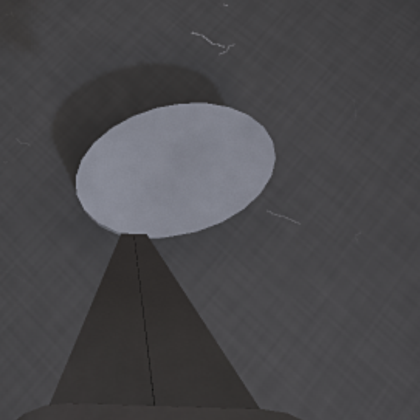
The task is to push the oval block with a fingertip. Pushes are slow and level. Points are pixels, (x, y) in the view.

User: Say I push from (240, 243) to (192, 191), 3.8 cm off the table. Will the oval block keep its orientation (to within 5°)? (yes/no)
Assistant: yes
